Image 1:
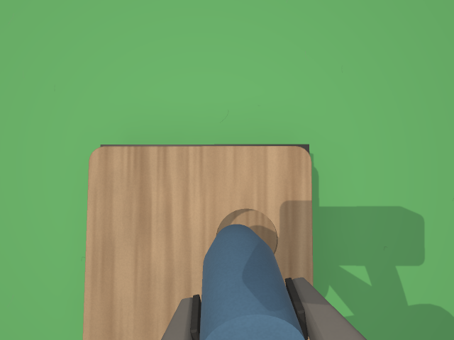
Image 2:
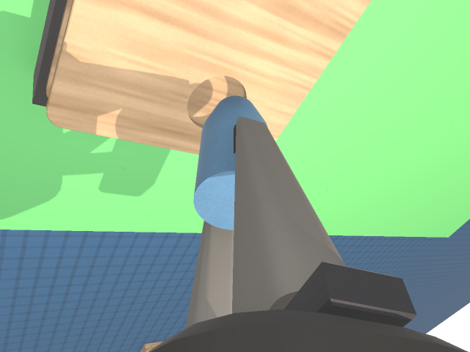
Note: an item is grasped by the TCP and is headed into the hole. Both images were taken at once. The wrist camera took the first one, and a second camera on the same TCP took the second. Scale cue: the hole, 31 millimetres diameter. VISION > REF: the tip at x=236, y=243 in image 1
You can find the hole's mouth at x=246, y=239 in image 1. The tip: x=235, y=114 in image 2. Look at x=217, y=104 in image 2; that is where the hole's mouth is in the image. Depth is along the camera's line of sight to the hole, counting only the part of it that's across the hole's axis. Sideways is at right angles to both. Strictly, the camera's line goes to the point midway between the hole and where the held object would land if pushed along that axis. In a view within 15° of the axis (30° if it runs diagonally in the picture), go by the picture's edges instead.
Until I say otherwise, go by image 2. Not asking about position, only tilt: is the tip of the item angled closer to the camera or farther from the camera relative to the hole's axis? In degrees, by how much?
Farther, 13°
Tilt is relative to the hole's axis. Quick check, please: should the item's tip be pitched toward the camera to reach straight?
Yes
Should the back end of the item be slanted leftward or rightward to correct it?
It should be slanted rightward.
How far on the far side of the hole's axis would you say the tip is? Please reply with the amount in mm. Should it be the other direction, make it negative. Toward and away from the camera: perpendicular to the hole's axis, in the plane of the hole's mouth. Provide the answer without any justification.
-2
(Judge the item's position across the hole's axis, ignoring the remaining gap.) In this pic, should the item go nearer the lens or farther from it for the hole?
Farther
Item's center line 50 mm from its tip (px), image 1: x=249, y=334
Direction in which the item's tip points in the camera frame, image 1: [-0.03, -0.28, 0.96]
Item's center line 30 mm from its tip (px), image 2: x=235, y=153
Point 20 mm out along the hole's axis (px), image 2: x=230, y=127
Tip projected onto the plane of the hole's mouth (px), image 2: x=224, y=95
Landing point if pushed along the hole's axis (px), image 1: x=236, y=237
